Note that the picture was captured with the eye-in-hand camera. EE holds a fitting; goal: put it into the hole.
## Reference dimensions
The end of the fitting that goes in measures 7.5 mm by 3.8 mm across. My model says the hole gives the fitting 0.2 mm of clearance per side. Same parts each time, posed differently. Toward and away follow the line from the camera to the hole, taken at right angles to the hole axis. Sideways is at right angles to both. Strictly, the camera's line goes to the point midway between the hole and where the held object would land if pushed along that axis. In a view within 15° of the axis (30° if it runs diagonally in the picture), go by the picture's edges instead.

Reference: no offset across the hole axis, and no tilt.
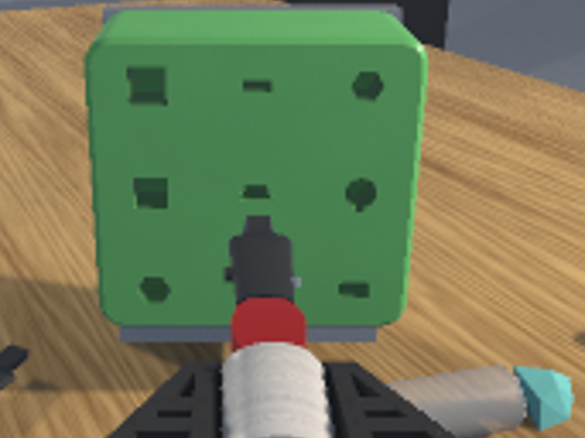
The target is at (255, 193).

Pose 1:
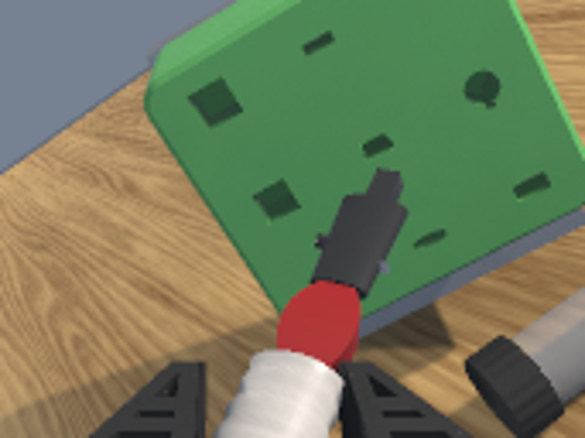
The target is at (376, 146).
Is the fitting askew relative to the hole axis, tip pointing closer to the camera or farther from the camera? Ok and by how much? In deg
Closer, 1°

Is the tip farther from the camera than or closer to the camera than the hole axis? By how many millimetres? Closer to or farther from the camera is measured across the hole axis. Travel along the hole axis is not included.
Farther, 3 mm

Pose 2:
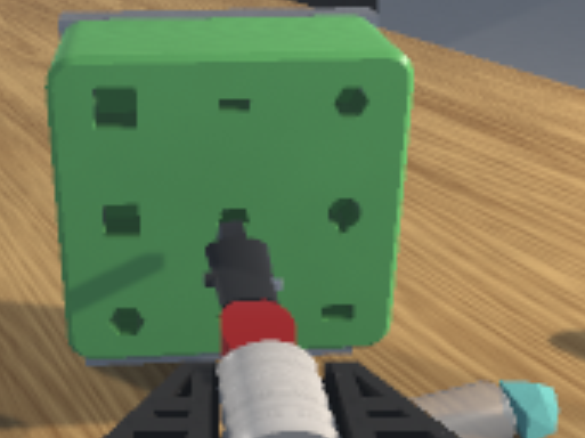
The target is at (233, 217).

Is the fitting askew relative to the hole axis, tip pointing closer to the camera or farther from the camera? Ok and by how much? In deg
Farther, 3°

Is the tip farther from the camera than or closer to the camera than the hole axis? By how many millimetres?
Farther, 1 mm

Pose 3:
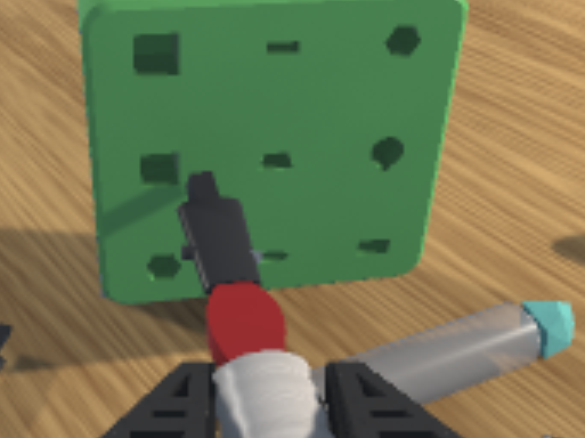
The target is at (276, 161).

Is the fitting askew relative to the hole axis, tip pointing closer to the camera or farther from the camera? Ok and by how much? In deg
0°

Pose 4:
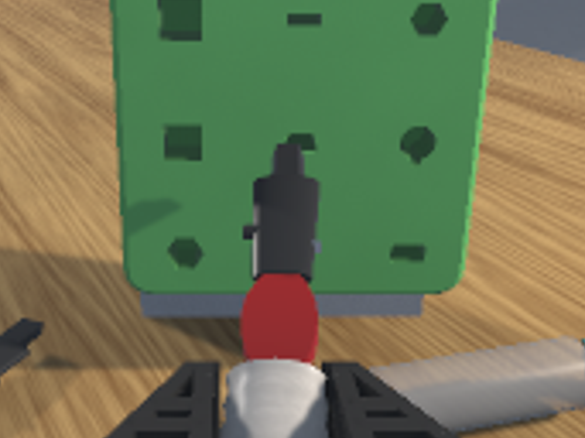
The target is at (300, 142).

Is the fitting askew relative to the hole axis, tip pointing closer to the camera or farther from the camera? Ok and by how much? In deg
Closer, 17°

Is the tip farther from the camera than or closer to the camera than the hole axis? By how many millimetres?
Closer, 1 mm

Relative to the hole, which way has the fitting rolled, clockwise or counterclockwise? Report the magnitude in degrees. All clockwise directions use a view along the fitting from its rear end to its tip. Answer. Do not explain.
Counterclockwise, 3°

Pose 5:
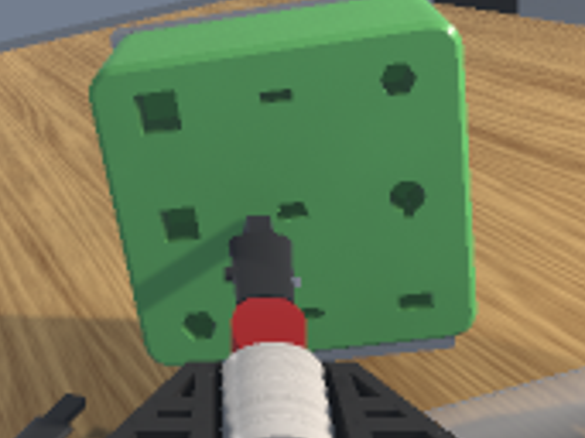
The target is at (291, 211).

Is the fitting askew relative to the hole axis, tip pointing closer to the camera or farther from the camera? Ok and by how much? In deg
0°

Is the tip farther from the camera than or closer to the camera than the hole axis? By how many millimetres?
Farther, 3 mm

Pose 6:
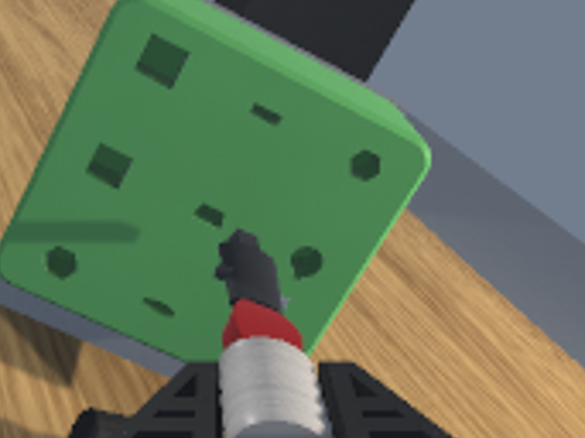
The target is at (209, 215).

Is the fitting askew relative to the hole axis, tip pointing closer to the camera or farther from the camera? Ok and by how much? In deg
Farther, 2°

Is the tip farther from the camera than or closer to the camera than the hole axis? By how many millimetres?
Farther, 5 mm

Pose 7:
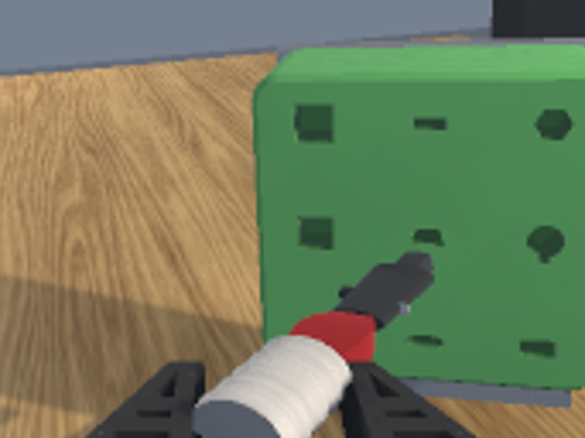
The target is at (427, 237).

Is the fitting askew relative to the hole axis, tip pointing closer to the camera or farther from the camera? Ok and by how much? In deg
Farther, 4°

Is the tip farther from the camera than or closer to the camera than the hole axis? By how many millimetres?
Farther, 1 mm
